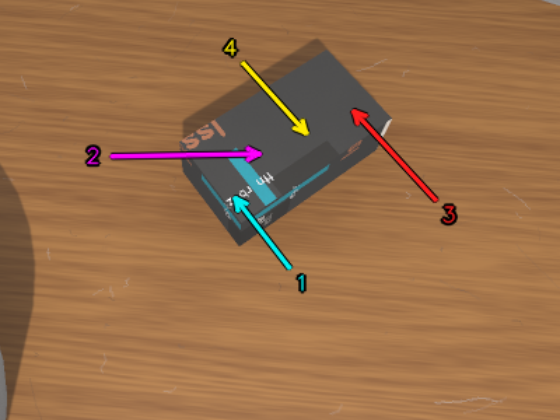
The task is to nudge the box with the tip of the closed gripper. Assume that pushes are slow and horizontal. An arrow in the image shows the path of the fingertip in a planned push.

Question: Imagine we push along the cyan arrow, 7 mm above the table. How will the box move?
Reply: It slides, and turns clockwise by about 30° (seen from above).
